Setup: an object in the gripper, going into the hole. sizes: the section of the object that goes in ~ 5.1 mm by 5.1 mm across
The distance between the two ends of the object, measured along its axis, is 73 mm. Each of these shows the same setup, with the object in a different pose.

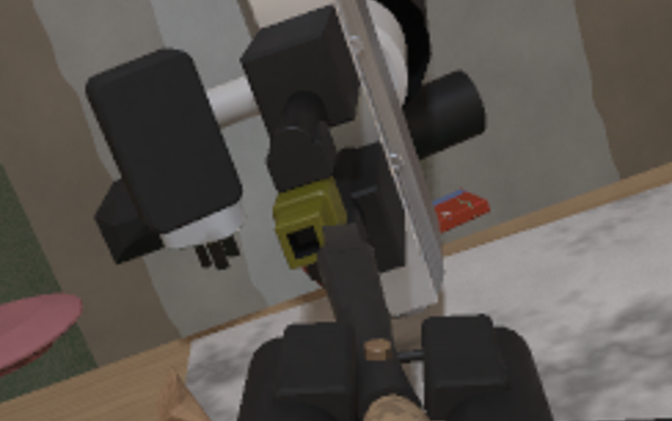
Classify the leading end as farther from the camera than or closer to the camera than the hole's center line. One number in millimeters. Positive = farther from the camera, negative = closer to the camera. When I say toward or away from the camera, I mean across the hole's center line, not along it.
-18
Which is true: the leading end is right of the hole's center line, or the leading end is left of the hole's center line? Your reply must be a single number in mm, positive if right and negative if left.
6
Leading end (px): (339, 239)
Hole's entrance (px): (304, 242)
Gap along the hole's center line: 43 mm

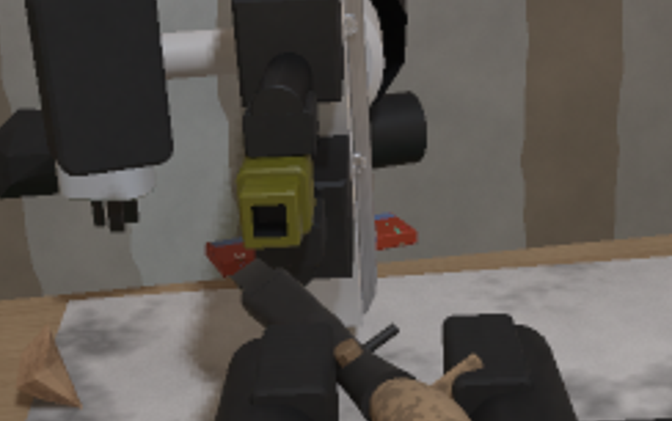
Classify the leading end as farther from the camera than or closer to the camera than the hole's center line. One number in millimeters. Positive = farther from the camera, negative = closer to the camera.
5
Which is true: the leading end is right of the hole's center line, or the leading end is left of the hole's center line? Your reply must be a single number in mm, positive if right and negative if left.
0
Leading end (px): (252, 279)
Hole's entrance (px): (269, 221)
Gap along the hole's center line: 15 mm
